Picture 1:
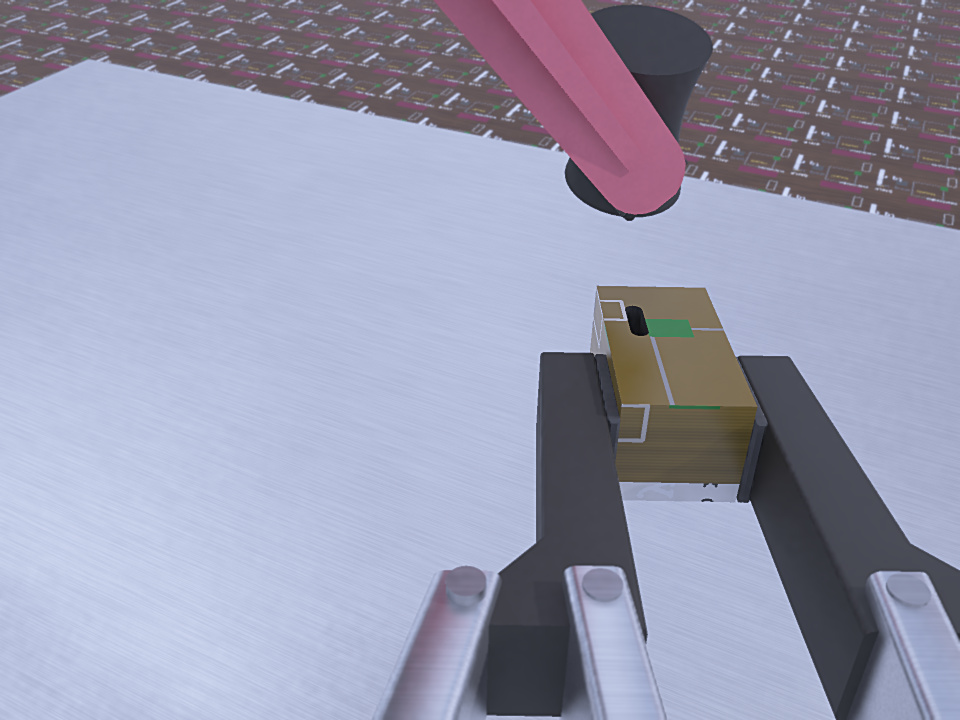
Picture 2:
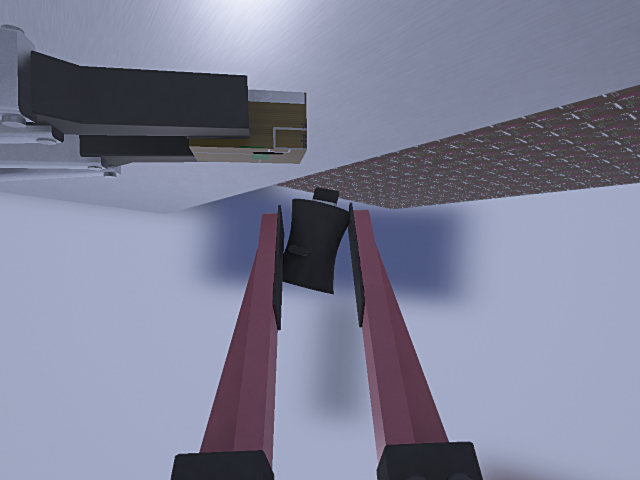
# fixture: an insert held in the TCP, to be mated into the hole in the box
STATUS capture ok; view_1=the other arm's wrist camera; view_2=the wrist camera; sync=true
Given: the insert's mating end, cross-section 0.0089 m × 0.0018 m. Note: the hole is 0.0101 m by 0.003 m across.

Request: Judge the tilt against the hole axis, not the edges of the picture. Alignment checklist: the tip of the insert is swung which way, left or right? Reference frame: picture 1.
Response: left
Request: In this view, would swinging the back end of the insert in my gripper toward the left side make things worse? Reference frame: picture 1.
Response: No
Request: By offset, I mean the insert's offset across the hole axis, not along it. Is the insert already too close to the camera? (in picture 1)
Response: No
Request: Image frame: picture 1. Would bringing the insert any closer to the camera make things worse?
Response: No
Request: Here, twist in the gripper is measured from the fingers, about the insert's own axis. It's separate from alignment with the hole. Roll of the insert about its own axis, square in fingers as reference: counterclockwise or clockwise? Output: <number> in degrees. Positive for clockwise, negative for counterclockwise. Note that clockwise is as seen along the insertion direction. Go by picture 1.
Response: -21.7
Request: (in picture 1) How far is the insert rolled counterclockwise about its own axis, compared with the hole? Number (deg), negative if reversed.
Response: 31.6
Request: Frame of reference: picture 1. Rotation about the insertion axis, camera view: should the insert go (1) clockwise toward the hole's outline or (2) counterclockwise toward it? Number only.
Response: 1
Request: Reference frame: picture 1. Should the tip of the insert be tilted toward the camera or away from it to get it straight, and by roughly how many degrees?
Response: Toward the camera, 15.7°
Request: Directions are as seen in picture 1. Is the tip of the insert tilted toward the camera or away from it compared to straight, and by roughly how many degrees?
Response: Away from the camera, 15.7°
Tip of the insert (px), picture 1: (617, 207)
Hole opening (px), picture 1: (636, 320)
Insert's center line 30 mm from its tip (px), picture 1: (642, 55)
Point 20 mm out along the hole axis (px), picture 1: (650, 210)
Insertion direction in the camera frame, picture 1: [-0.01, 0.84, 0.54]
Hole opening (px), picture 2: (268, 153)
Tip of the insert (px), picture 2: (327, 189)
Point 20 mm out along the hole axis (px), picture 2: (268, 213)
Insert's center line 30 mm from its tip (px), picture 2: (304, 277)
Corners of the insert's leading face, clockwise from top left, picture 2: (315, 187), (338, 190), (339, 192), (317, 188)
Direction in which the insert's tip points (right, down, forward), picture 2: [0.25, -0.96, 0.08]
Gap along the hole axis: 12 mm
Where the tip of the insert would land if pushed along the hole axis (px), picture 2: (326, 153)
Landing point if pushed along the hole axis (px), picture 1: (611, 268)
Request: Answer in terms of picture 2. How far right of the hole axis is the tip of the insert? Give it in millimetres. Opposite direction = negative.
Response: 20
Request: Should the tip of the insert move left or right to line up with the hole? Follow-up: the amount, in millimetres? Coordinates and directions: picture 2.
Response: Left, 20 mm
